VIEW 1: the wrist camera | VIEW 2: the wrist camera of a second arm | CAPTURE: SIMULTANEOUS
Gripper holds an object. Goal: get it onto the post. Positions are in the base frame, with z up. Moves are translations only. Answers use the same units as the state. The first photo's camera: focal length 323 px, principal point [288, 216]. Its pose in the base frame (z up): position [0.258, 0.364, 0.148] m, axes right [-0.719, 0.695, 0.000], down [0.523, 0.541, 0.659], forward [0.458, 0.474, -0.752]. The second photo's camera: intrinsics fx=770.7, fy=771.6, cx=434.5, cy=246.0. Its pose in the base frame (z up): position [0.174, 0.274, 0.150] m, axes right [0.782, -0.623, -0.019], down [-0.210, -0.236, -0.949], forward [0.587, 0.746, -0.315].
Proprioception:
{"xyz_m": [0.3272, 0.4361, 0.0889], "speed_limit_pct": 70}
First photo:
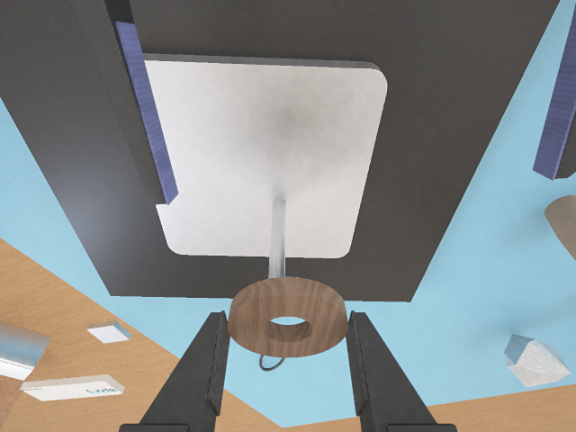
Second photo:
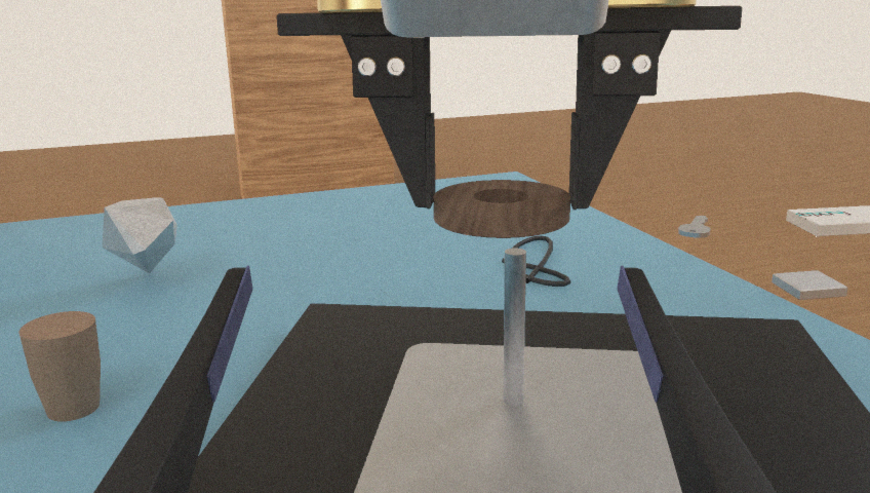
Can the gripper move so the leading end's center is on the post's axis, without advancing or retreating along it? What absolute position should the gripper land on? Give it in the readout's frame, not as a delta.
[0.3304, 0.4331, 0.0889]
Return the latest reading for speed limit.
70%
